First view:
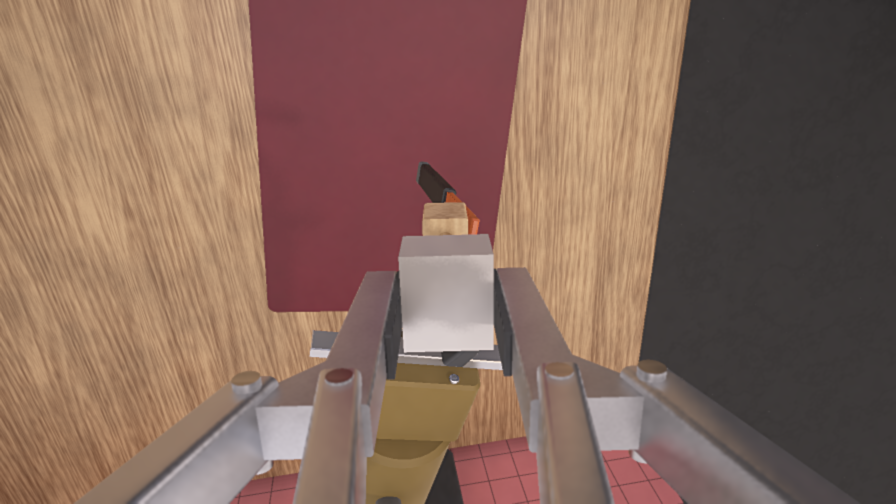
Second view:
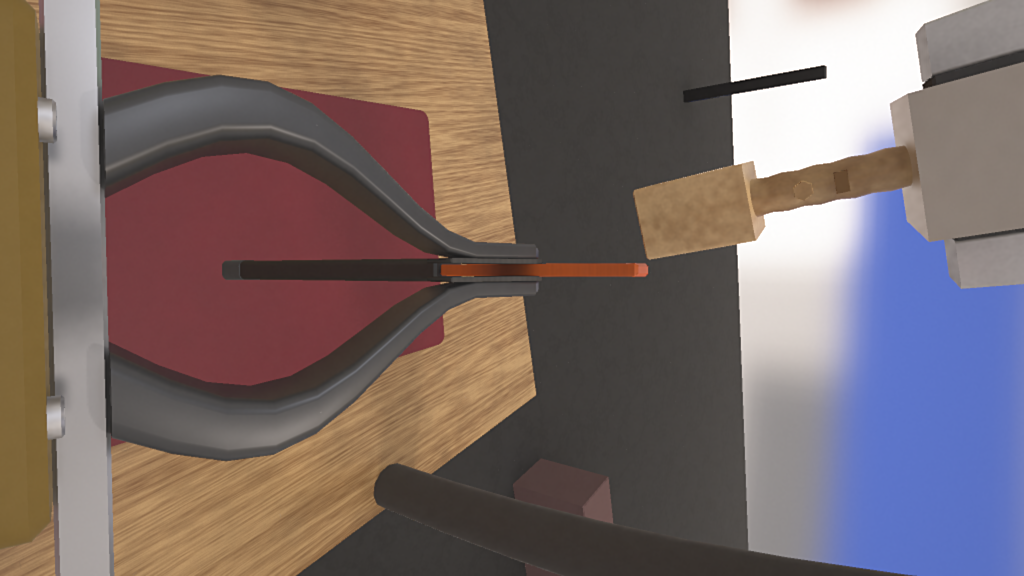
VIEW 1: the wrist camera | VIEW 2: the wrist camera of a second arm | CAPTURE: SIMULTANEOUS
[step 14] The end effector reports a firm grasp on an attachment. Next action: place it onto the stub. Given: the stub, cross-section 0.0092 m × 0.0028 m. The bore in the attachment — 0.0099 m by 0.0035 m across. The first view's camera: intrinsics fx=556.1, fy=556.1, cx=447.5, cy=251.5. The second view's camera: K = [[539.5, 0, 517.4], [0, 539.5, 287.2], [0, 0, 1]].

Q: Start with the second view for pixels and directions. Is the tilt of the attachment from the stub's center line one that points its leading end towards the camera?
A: no
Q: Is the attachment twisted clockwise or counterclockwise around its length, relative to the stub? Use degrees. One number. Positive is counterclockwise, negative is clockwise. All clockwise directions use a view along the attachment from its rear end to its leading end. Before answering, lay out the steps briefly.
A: Across its leading end, its midline runs from (646, 186) to (660, 251)
Matched to the stub, that would run from (648, 187) to (658, 252)
So it's rolled about 12° counterclockwise
Answer: +12
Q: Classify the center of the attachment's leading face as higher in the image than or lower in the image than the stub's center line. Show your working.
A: Leading end at (653, 219), stub at (643, 269)
Gap along the axis ≈ 2.1 mm
Pushed straight on, it lands at (643, 219)
Its miss has a component of 50.0 px up in the image
Scale that way ≈ 4.77 px/mm
Offset = 50.0 / 4.77 = 10.5 mm
Answer: higher
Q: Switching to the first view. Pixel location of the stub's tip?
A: (473, 232)
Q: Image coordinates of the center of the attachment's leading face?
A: (445, 231)
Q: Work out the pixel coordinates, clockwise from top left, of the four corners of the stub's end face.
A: (473, 219), (479, 220), (474, 243), (468, 243)
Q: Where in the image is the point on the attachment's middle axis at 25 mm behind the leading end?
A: (446, 256)
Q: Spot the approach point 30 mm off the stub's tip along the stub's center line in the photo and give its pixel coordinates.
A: (496, 258)
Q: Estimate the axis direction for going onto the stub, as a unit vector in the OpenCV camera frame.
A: [-0.18, -0.29, 0.94]
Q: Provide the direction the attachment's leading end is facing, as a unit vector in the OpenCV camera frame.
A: [-0.01, -0.33, 0.94]
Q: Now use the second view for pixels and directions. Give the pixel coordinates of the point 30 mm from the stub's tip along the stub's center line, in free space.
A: (804, 269)
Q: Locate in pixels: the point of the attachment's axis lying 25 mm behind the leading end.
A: (785, 191)
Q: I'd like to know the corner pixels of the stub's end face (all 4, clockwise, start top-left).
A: (638, 264), (648, 265), (648, 274), (638, 274)
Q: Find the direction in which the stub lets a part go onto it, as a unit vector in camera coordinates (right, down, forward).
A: [-0.89, -0.01, 0.46]
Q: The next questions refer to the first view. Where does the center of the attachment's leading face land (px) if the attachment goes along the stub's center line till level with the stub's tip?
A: (444, 229)
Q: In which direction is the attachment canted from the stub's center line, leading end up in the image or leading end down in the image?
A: up
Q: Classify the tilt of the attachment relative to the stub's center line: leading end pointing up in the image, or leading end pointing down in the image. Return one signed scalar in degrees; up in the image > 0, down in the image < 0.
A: +2
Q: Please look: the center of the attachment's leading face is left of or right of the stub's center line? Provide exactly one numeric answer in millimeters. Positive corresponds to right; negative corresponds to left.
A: -10.4
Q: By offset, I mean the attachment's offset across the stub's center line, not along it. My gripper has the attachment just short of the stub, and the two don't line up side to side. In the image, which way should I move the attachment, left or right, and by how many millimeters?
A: Right, 10.4 mm
